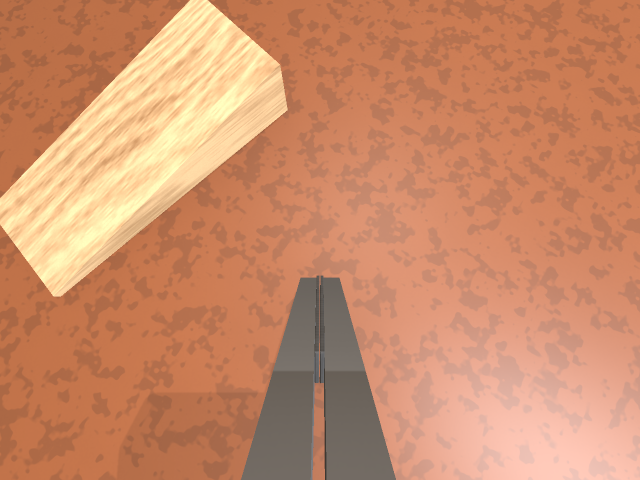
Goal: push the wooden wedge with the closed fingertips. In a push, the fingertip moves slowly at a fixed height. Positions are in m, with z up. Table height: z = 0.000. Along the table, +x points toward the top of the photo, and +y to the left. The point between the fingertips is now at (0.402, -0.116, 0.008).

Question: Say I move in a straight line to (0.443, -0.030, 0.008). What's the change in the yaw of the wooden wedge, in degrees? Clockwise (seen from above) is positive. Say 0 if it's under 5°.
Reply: 25

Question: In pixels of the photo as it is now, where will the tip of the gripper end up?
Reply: (97, 181)

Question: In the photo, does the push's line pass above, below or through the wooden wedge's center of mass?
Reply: Below it

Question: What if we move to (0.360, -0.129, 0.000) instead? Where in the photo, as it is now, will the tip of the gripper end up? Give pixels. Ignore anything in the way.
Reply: (354, 412)

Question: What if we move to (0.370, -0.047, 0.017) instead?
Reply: (90, 395)

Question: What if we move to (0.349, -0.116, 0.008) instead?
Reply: (319, 459)
